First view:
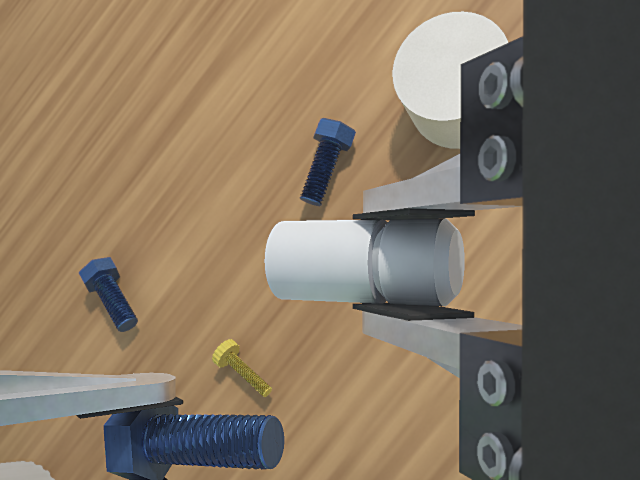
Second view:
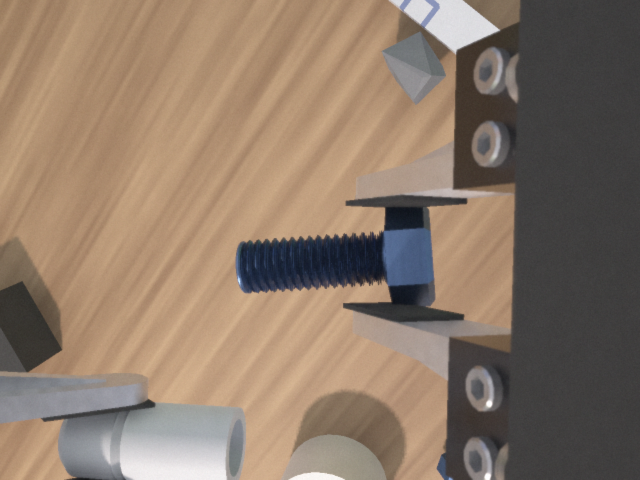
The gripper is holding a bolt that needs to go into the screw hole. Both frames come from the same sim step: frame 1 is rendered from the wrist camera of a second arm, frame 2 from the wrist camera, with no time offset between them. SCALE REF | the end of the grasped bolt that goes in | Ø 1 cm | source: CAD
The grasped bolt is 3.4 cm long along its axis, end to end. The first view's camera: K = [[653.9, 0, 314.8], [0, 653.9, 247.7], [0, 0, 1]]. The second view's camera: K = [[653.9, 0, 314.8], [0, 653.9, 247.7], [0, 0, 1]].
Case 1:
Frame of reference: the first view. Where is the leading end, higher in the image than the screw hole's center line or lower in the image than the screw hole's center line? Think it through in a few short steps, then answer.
Leading end at [273, 442], screw hole at [284, 260]
Gap along the axis ≈ 1.1 mm
Pushed straight in, it lands at [278, 443]
Its miss has a component of 182.7 px down in the image
Scale that way ≈ 5.41 px/mm
Offset = 182.7 / 5.41 = 33.8 mm
So: Lower
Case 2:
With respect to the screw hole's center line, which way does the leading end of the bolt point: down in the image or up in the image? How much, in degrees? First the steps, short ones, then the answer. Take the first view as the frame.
Leading end at [273, 442]
30 mm back along its center line: [143, 438]
If it were straight, that would be at [147, 422]
The difference has a component of 15.3 px down in the image
At about 5.03 px/mm, that's 15.3 / 5.03 = 3.0 mm
Its back end leans asin(3.0 / 30) = 6° that way, so its leading end points up in the image
So: Up, 6 deg
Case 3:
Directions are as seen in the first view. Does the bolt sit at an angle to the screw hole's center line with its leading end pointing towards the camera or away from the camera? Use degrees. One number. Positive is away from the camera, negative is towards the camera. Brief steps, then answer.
Leading end at [273, 442]
30 mm back along its center line: [143, 438]
If it were straight, that would be at [147, 422]
The difference has a component of 1.8 px towards the camera
At about 3.23 px/mm, that's 1.8 / 3.23 = 0.6 mm
Its back end leans asin(0.6 / 30) = 1° that way, so its leading end points away from the camera
So: 1
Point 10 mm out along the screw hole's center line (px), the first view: [239, 259]
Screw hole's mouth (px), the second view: [236, 447]
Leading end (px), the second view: [243, 267]
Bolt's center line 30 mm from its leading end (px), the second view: [407, 256]
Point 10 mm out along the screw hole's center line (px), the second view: [289, 451]
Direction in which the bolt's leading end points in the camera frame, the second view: [-0.98, 0.07, 0.18]
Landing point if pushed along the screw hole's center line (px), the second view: [237, 267]
